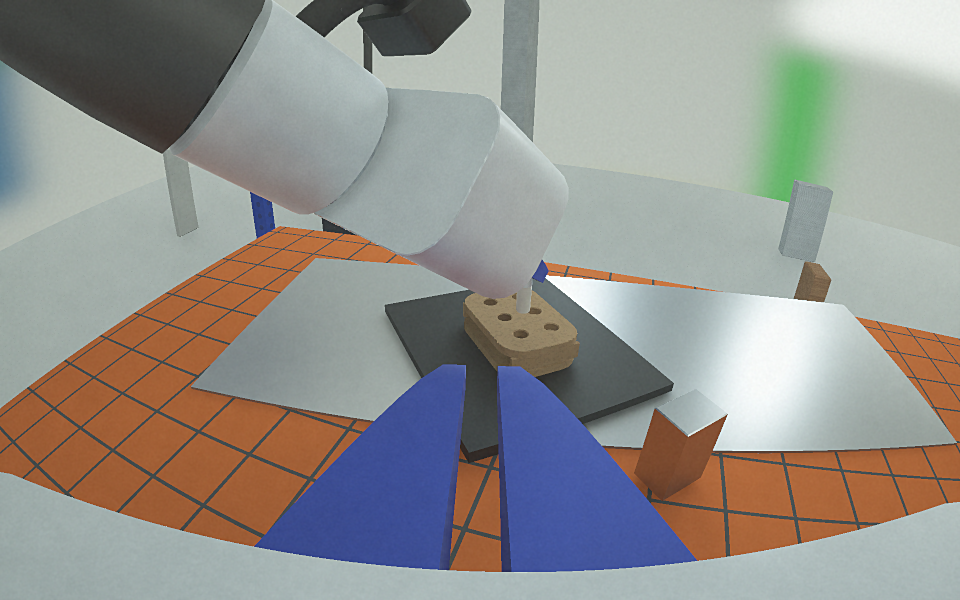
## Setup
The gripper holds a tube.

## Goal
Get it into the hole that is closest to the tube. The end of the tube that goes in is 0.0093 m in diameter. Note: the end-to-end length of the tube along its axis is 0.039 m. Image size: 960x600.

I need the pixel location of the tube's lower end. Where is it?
(522, 310)
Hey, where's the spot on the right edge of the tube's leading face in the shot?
(529, 310)
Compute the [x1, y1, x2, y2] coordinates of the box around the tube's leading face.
[516, 307, 529, 313]
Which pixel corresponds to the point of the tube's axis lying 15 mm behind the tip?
(524, 289)
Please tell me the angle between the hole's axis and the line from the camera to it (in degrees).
58°
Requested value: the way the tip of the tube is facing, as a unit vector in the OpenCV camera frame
[-0.03, 0.88, 0.47]
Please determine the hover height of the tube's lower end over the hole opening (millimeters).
18 mm
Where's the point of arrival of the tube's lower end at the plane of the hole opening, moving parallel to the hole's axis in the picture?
(520, 333)
